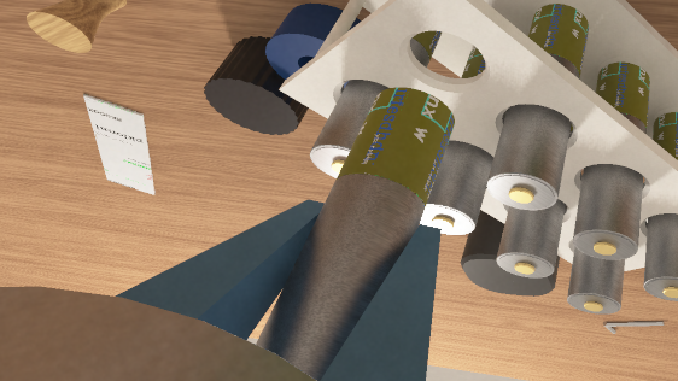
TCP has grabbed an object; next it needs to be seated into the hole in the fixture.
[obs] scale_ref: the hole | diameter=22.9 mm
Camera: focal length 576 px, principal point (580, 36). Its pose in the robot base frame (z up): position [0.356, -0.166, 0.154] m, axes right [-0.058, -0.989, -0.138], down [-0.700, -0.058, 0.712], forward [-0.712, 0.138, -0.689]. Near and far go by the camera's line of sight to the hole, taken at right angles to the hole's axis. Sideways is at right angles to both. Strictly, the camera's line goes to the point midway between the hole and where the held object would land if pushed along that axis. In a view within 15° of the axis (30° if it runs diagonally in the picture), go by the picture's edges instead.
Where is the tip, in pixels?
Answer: (415, 112)
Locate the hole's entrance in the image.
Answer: (444, 63)
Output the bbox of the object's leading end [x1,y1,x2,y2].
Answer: [375, 86, 455, 135]
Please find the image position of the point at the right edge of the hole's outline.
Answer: (482, 77)
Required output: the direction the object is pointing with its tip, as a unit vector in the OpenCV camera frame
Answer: [0.14, -0.71, 0.69]
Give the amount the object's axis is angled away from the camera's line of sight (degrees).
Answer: 58°
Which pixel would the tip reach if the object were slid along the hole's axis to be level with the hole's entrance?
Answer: (438, 57)
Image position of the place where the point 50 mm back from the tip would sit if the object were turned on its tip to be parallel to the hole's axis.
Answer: (331, 313)
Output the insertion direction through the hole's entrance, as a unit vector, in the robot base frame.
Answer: [0.00, 0.00, -1.00]
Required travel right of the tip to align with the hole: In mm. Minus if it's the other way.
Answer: 2.2
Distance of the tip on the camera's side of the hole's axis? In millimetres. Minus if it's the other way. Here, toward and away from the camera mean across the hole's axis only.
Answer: 1.5
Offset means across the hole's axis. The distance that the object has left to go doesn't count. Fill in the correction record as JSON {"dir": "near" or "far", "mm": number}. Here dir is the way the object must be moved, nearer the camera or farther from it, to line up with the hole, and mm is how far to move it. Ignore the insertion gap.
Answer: {"dir": "far", "mm": 1.5}
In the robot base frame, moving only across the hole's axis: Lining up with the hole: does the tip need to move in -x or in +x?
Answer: -x
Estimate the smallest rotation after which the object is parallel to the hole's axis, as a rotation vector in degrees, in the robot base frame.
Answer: [0, 0, 0]
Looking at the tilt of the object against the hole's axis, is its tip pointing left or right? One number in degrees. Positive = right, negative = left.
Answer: 0
